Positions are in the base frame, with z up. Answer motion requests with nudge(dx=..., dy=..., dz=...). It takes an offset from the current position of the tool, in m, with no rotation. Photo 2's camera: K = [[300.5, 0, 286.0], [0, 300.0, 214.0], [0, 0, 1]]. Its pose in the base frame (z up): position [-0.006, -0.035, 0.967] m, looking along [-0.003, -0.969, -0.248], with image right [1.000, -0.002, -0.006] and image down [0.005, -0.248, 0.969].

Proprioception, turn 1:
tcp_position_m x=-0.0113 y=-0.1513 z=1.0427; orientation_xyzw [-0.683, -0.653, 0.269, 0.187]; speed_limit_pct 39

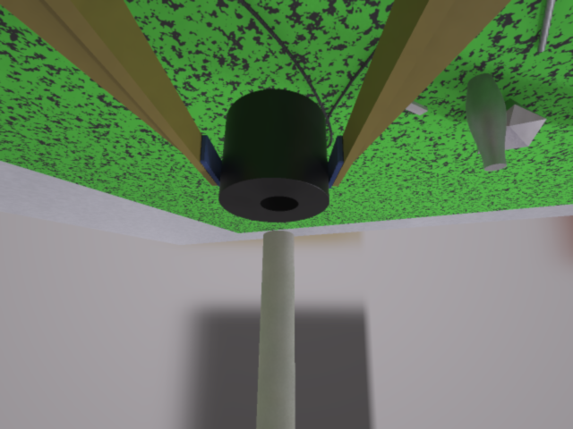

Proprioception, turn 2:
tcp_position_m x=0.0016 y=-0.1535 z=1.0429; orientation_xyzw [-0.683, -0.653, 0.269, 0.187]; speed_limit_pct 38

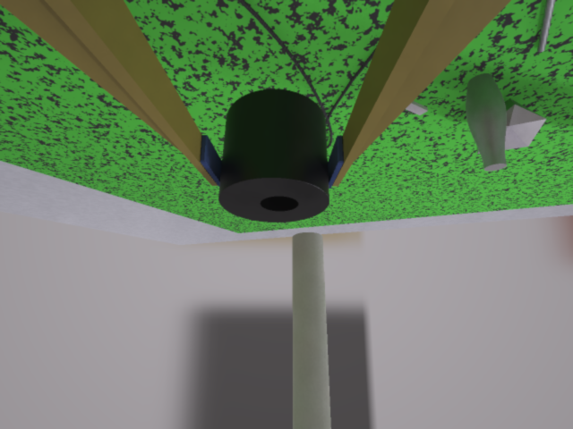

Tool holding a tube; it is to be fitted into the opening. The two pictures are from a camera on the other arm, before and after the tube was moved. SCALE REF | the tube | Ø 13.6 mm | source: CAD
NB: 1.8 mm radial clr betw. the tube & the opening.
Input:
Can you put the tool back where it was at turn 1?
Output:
nudge(dx=-0.0129, dy=0.0022, dz=-0.0002)
